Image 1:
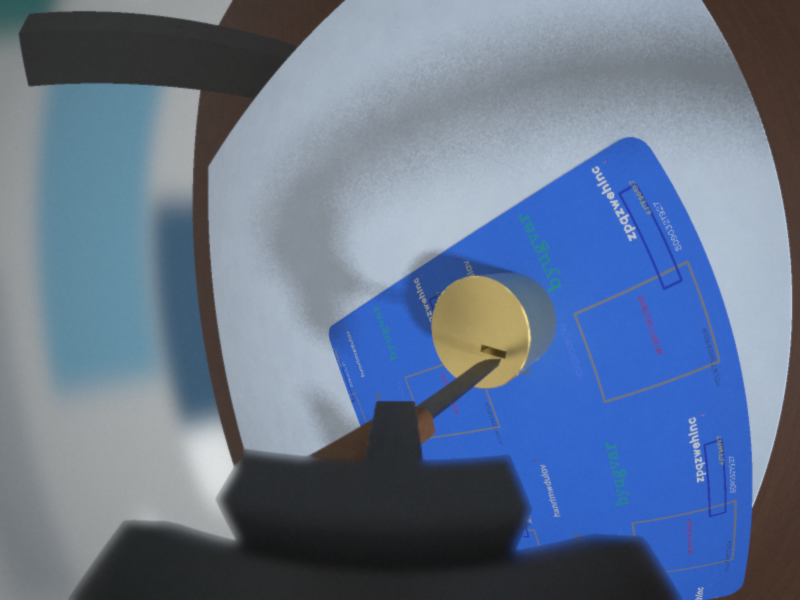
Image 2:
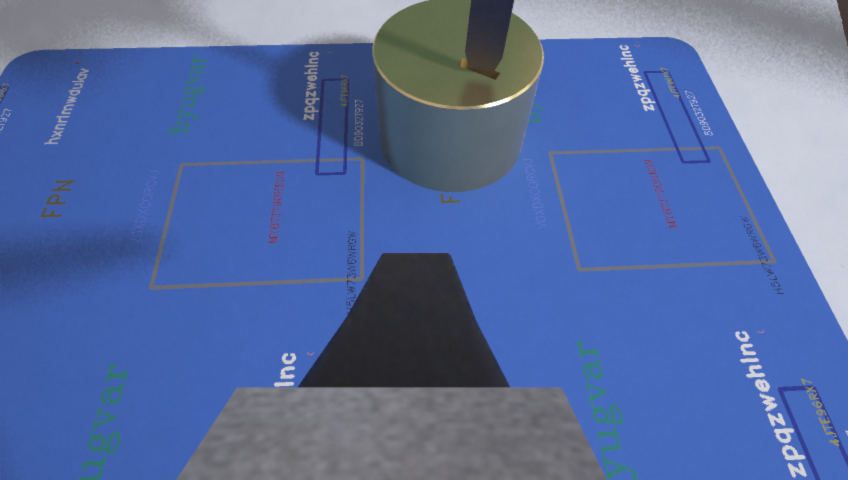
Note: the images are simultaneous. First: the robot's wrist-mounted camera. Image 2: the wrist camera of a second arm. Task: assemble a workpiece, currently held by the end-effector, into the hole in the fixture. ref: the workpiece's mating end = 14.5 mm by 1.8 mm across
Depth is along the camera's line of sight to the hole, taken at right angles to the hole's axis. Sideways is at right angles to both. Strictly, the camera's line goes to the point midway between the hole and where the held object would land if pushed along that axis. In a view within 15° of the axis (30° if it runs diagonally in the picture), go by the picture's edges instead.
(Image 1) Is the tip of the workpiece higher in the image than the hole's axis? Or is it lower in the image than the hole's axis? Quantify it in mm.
lower, 4.4 mm
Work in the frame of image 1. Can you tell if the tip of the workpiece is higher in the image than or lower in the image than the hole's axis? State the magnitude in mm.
lower, 4.4 mm
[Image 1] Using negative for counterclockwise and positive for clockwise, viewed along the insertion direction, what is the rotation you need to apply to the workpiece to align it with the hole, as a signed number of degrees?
+18.1°
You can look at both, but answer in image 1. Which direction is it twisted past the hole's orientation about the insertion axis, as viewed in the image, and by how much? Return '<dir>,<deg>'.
counterclockwise,18.1
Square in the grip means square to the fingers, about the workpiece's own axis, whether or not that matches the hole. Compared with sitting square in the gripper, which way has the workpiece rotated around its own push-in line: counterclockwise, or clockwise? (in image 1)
It has rotated counterclockwise, by 17.6 degrees.
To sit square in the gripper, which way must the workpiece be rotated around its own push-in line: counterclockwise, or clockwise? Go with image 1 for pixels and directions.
It must be rotated clockwise, by 17.6 degrees.
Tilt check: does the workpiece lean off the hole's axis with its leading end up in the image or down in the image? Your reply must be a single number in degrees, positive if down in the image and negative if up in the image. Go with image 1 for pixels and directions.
-5.4
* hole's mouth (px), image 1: (493, 351)
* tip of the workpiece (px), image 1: (493, 359)
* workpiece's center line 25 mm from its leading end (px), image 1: (473, 375)
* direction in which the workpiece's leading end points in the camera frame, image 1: [0.65, -0.20, 0.73]
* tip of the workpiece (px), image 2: (481, 68)
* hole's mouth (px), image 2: (478, 69)
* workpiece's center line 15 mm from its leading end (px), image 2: (486, 38)
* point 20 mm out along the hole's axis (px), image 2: (484, 25)
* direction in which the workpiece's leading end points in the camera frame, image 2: [-0.02, 0.46, 0.89]
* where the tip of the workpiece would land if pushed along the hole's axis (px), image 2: (480, 76)
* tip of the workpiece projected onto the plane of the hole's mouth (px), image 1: (496, 358)
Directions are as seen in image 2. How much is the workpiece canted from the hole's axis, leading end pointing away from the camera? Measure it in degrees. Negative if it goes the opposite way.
+5.3
